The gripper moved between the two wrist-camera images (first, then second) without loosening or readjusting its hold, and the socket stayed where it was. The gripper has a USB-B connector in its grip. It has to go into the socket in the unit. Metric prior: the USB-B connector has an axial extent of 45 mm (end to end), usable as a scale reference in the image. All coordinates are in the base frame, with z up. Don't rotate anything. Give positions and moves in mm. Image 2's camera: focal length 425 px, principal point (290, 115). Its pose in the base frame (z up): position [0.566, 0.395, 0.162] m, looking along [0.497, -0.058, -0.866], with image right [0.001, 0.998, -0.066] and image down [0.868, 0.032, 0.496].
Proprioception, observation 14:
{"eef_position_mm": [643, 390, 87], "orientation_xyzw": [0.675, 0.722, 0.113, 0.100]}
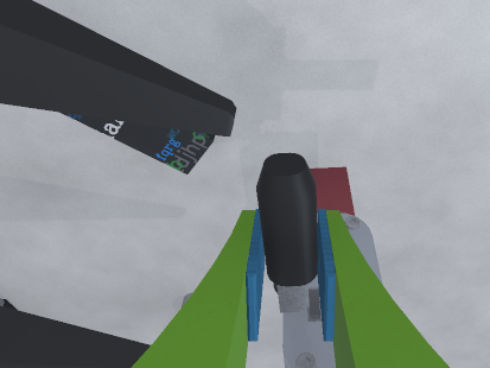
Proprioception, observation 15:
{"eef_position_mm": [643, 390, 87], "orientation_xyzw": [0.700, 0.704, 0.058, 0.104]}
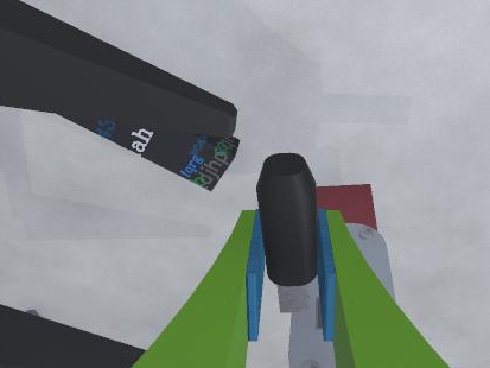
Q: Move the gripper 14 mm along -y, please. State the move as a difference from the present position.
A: [0, -14, 0]
